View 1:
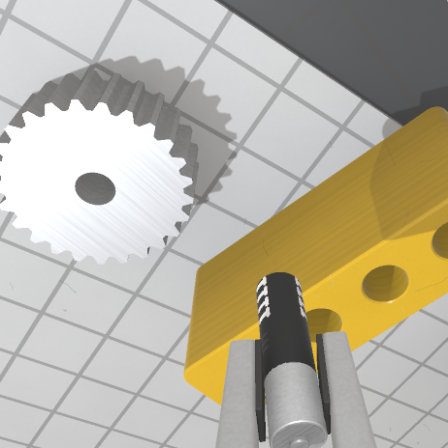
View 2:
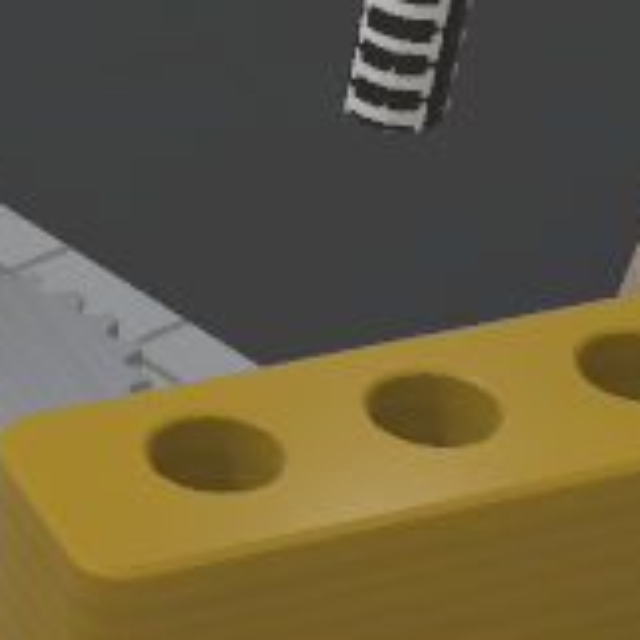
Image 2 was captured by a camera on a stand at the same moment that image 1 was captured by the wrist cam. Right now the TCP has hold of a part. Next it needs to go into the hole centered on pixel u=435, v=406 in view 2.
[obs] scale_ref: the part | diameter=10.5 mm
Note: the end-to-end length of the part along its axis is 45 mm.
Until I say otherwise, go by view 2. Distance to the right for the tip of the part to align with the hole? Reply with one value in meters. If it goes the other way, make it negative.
+0.009
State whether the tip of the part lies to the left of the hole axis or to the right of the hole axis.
Left
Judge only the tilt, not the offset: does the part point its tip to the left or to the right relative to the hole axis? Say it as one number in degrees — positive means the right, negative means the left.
-3
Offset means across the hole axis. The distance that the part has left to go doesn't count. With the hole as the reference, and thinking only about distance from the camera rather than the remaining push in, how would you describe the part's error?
Further from the camera than the target
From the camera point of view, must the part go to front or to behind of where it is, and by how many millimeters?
To front, 28 mm
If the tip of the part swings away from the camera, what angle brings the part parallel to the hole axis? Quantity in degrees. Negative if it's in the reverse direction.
0
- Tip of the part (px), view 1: (278, 288)
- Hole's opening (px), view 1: (319, 326)
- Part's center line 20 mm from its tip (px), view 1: (286, 347)
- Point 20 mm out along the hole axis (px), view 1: (326, 379)
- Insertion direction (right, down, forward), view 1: [-0.16, -0.56, 0.81]
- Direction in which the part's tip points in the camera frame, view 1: [-0.21, -0.55, 0.80]
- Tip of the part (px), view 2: (392, 108)
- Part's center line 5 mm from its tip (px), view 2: (402, 61)
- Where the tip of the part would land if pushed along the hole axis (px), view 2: (372, 247)
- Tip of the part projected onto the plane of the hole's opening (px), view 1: (276, 250)
